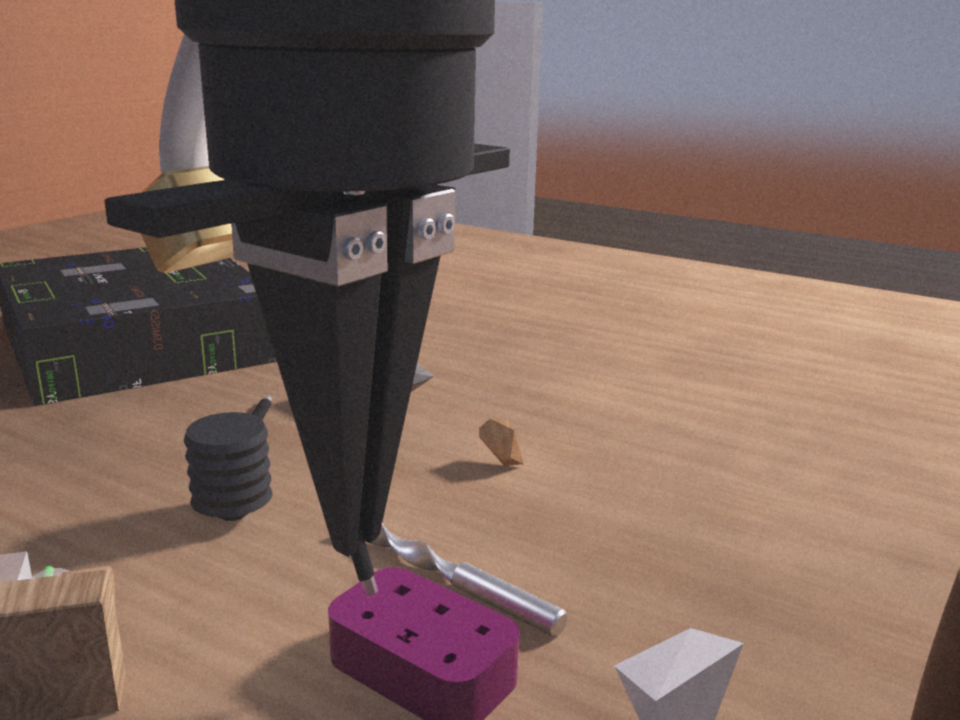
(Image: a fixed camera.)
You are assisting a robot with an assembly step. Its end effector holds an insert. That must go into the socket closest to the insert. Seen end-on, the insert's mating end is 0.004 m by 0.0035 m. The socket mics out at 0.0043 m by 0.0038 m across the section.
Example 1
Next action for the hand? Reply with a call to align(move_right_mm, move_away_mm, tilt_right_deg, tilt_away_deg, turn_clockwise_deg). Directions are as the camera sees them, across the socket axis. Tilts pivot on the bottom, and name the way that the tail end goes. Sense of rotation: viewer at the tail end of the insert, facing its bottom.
align(-1.4, 1.2, 14, -14, 23)
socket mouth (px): (367, 615)
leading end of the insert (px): (371, 593)
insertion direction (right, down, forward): [-0.02, 0.93, 0.36]
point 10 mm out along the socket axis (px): (366, 587)
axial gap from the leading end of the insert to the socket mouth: 8.8 mm
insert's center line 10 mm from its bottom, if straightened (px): (370, 564)
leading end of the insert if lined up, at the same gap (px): (366, 590)
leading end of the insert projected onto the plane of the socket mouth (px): (372, 617)
